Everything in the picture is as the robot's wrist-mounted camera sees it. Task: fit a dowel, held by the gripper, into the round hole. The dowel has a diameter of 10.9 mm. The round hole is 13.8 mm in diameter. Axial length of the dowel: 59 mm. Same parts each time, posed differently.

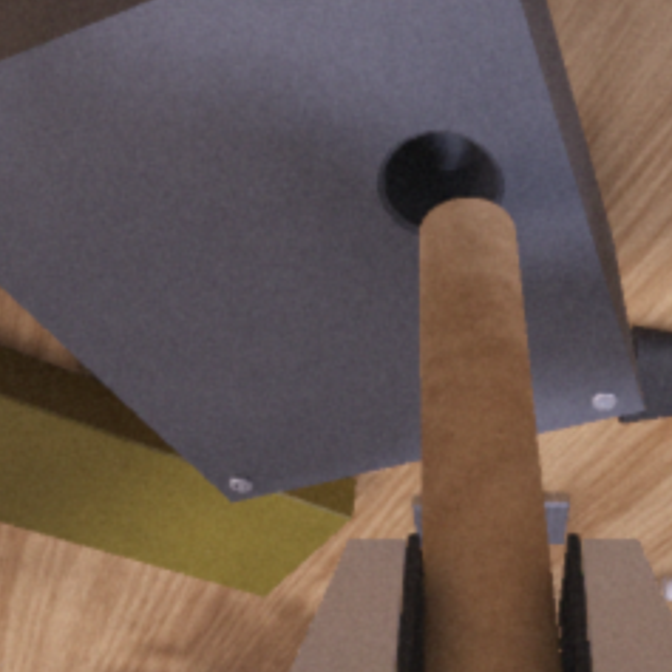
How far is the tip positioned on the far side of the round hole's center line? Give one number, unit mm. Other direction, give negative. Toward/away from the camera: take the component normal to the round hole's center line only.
-0.2

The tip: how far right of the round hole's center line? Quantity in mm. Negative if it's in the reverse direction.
3.2
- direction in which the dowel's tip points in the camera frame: [-0.06, -0.82, 0.57]

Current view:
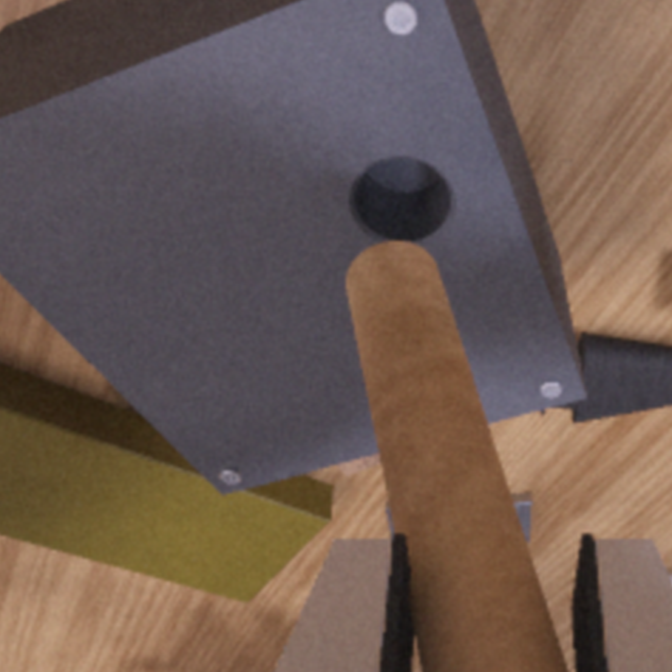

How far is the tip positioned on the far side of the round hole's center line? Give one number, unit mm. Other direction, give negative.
-6.1

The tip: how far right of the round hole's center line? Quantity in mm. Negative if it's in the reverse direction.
-1.0
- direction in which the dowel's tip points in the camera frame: [-0.24, -0.72, 0.65]

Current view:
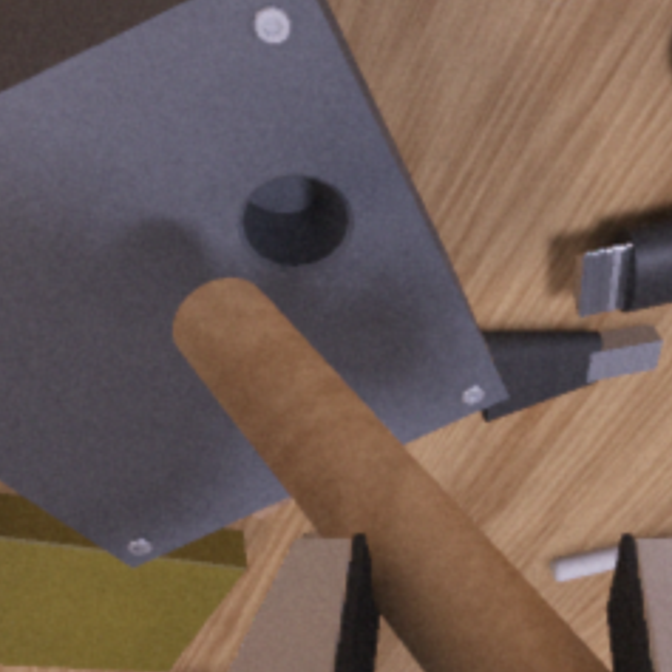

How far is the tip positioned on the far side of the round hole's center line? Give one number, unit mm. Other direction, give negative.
-3.0

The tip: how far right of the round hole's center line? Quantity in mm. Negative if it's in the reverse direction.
-10.6
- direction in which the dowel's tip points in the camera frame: [-0.62, -0.59, 0.52]

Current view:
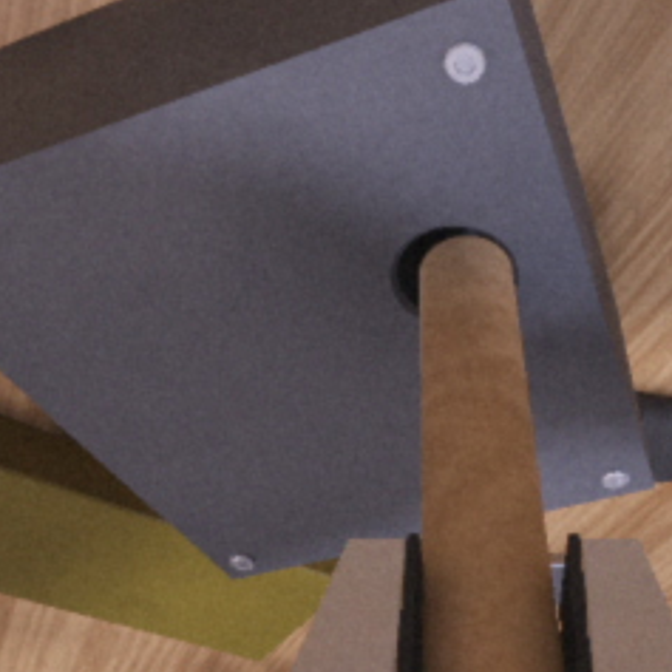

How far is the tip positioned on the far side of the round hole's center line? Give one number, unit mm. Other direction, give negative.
-0.9

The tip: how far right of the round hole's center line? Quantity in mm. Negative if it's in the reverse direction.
1.3
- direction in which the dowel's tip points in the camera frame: [-0.07, -0.74, 0.67]

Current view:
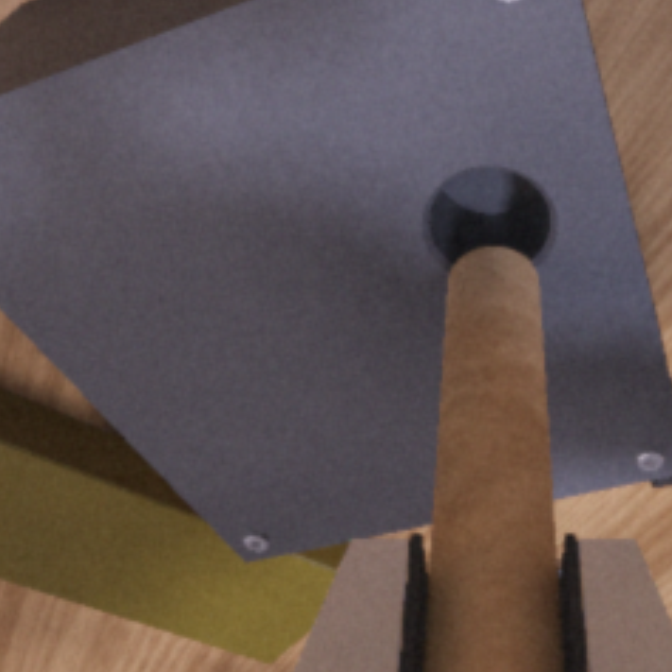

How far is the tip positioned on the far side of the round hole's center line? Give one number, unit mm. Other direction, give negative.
7.8

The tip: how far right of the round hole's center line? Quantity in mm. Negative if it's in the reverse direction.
0.5
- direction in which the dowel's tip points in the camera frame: [0.00, -0.71, 0.70]

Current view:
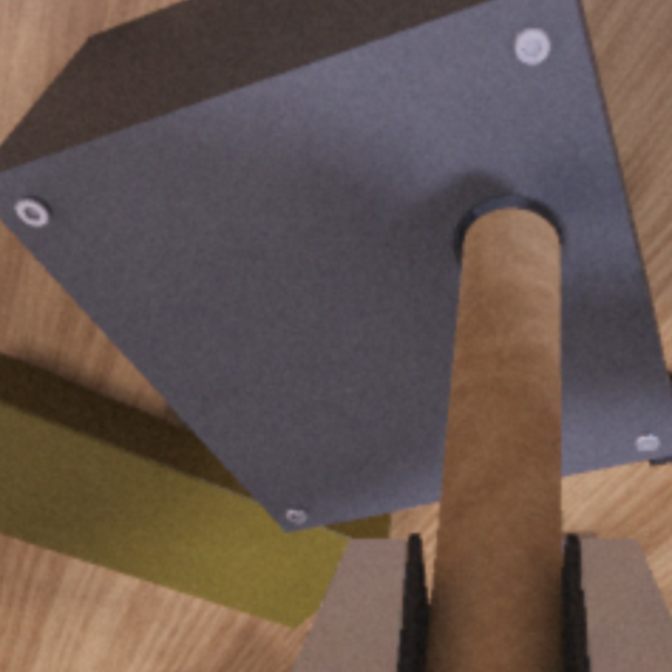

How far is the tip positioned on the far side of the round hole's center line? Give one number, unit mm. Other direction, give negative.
-8.0
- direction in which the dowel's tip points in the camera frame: [0.04, -0.80, 0.60]

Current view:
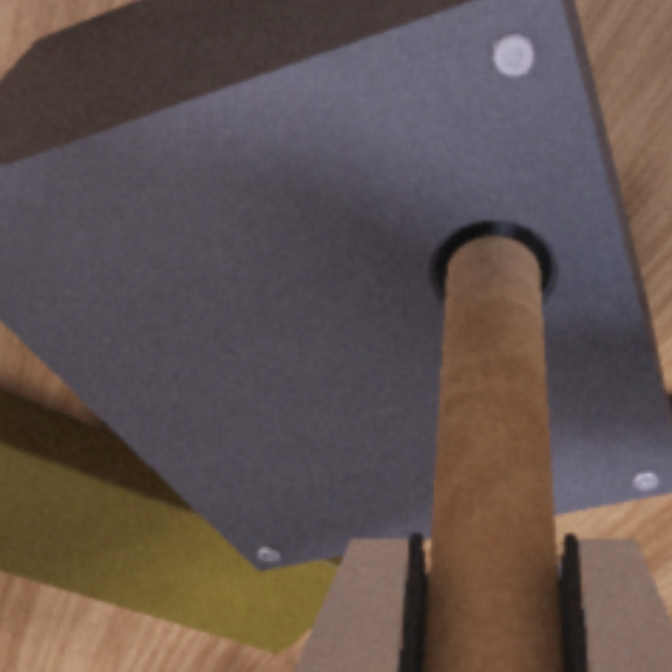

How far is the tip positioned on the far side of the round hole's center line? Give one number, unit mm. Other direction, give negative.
0.0

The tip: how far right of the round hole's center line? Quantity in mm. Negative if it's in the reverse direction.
0.0
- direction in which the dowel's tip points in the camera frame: [0.00, -0.74, 0.67]
